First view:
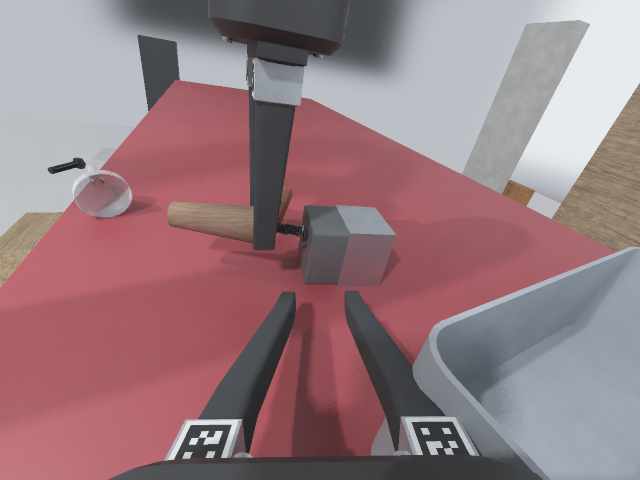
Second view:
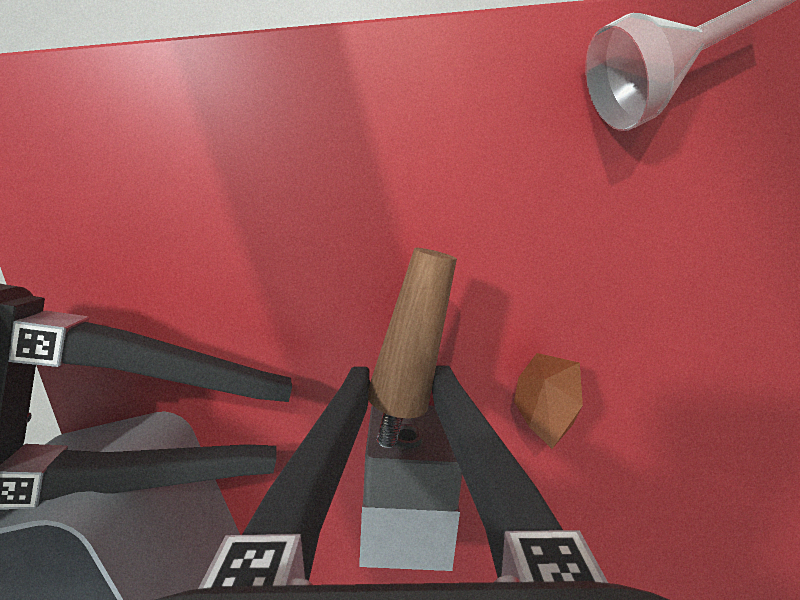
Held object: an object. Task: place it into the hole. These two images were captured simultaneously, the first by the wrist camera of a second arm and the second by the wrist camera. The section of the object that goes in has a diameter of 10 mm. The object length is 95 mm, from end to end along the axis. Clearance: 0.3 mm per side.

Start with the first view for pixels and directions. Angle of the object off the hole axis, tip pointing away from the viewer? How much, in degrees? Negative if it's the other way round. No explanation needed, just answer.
-8

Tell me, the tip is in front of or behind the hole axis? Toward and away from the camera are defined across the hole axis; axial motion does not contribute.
In front

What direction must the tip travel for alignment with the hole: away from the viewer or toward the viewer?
Away

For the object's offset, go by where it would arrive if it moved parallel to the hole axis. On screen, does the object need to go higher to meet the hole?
No

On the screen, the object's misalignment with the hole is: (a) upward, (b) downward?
(a) upward

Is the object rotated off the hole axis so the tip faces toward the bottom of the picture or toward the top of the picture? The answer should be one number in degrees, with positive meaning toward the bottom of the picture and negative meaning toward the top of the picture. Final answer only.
+5

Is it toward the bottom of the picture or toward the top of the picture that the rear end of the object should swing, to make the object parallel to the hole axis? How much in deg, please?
Down, 5 degrees
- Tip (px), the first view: (302, 231)
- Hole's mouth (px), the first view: (302, 237)
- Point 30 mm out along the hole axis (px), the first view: (264, 235)
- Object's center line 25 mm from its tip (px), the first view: (269, 226)
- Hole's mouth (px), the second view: (407, 433)
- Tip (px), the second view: (386, 441)
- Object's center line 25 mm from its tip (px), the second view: (397, 397)
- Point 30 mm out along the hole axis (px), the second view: (411, 380)
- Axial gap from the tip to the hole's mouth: 2.6 mm
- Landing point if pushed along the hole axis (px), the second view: (386, 446)
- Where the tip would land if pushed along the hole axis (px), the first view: (306, 231)

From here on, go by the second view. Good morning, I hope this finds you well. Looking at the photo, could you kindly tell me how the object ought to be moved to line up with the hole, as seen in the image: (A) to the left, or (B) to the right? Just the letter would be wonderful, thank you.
B

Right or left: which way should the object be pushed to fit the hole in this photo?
It should be pushed to the right.

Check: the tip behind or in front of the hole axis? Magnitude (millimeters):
In front, 12.0 mm

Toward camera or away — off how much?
12.0 mm toward the camera.
